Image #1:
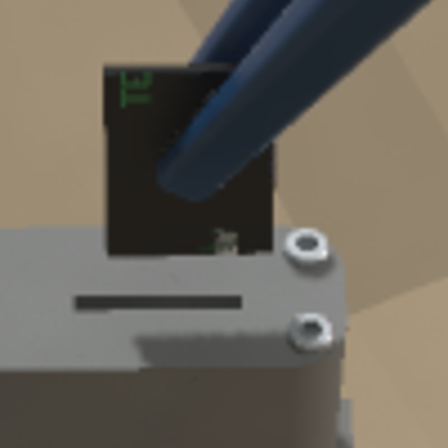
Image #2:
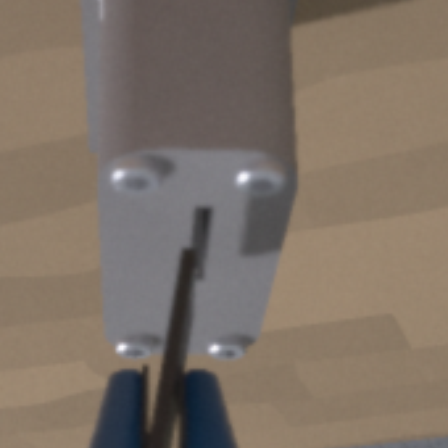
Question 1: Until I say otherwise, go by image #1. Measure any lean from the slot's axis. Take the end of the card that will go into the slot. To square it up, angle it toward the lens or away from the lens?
Away from the lens

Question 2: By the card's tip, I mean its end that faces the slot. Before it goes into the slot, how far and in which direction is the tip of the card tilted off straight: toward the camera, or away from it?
9° toward the camera

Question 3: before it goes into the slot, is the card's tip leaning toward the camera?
yes

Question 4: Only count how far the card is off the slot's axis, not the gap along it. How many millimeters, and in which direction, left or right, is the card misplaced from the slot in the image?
4 mm, right

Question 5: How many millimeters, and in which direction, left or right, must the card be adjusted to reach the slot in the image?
4 mm, left

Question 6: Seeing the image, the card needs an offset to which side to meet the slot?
The left

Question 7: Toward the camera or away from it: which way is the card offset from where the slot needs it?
Away
